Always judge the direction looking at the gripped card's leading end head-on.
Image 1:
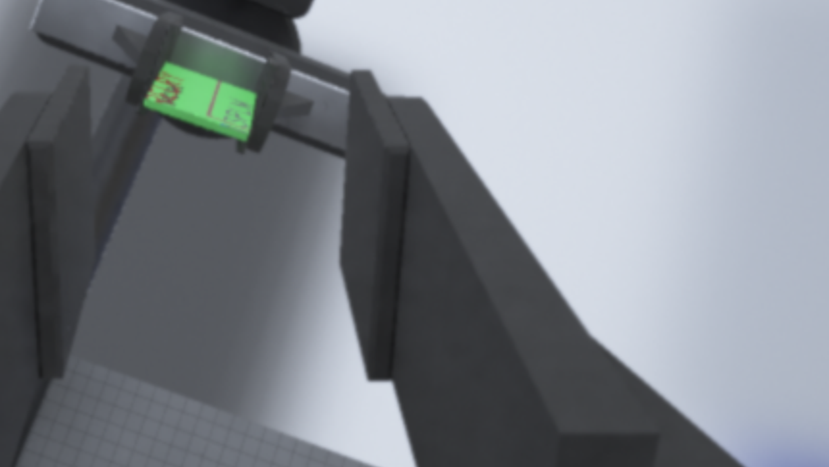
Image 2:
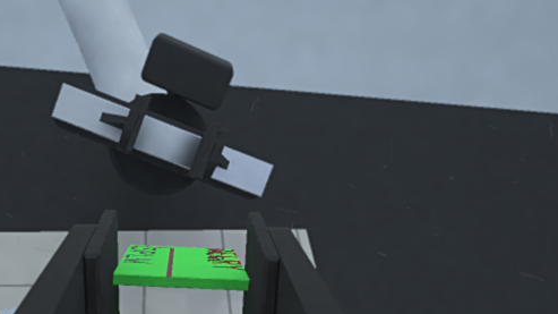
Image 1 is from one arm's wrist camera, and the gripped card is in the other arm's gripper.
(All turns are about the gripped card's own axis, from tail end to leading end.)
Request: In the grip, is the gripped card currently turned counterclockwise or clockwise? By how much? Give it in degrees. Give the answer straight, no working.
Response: 2° counterclockwise

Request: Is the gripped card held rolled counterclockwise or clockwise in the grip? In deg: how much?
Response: 2° counterclockwise
